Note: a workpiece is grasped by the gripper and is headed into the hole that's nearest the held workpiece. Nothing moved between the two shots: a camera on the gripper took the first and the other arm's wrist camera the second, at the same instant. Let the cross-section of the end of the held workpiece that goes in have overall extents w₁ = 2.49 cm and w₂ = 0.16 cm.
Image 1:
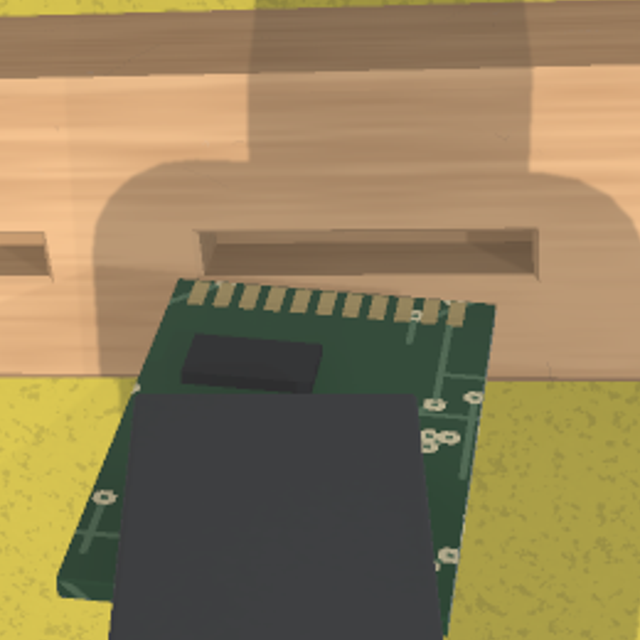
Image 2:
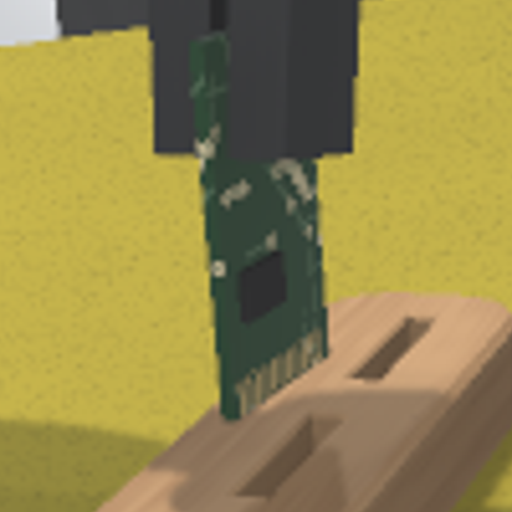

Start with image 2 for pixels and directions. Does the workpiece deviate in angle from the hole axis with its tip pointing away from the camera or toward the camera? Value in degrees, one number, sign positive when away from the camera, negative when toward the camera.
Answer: -1
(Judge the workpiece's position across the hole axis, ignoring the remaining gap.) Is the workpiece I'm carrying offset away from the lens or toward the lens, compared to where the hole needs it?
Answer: It's offset toward the lens.
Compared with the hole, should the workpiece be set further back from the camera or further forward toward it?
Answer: Further back
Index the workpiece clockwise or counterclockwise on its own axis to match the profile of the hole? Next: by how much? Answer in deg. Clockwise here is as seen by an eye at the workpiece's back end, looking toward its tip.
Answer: 6° counterclockwise
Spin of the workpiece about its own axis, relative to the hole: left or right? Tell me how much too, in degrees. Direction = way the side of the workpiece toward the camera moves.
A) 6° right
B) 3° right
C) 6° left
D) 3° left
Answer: C
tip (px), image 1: (336, 298)
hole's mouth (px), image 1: (363, 256)
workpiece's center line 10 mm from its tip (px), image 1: (317, 364)
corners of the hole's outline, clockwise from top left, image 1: (197, 235), (532, 233), (533, 277), (203, 278)
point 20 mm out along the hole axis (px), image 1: (327, 389)
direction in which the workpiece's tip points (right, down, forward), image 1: [0.16, -0.59, 0.79]
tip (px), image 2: (278, 388)
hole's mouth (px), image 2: (290, 452)
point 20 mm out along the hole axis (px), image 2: (279, 279)
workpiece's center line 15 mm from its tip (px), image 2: (267, 255)
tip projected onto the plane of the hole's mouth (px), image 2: (282, 455)
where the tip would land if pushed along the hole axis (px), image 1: (350, 249)
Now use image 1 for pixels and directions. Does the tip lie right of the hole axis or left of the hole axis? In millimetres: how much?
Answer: 1.2 mm left
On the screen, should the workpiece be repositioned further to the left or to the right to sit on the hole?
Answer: It should be repositioned further to the right.
